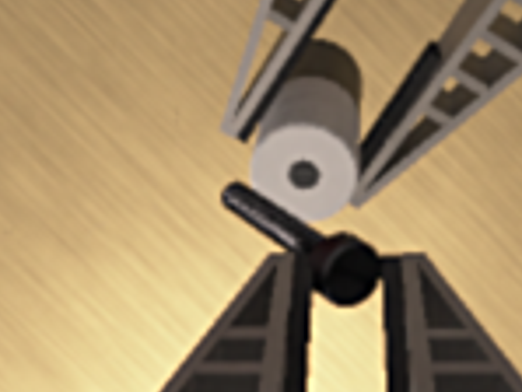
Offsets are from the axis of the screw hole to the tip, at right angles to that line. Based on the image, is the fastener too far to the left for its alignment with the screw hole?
Yes

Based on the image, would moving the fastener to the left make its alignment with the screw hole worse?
Yes

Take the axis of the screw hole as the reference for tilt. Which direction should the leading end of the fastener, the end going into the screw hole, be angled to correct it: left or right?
right

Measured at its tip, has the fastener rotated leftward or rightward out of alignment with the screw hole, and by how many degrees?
Leftward, 29°

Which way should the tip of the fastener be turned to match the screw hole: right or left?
Right

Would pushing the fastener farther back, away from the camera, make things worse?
No

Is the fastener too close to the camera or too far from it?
Too close

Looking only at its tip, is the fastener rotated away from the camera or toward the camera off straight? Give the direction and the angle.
Away from the camera, 13°

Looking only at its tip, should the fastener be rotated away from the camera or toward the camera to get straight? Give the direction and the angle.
Toward the camera, 13°
